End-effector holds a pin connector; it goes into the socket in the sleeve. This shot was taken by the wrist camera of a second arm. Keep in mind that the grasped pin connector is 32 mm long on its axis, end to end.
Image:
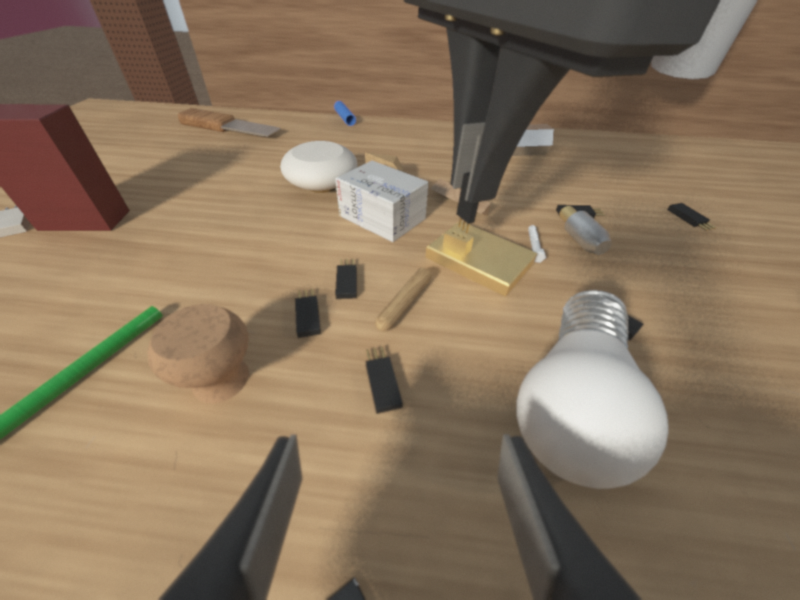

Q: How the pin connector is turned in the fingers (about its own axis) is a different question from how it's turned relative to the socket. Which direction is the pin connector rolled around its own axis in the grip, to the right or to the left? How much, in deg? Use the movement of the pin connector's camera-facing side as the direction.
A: Can't tell exactly from this view: somewhere between 0.0° and 29.0° right. I'd look again from closer, or from another side.
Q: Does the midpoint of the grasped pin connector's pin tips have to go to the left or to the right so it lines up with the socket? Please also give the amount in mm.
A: 1.7 mm left
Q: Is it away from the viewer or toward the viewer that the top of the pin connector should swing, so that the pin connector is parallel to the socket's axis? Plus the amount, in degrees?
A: 1.6° toward
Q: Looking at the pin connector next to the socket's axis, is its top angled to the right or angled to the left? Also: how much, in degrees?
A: 1.9° right
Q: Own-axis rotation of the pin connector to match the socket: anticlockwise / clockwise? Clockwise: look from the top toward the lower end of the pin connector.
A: anticlockwise
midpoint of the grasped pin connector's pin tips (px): [462, 229]
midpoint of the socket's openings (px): [459, 235]
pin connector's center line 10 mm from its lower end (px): [466, 214]
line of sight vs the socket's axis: 56.1°
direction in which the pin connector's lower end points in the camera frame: [-0.06, 0.72, 0.69]
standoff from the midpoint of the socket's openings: 3.0 mm
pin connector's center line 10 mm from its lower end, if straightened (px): [465, 214]
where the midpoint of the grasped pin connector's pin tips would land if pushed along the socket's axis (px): [462, 234]
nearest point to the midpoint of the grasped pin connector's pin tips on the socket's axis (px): [459, 230]
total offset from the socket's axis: 2.2 mm
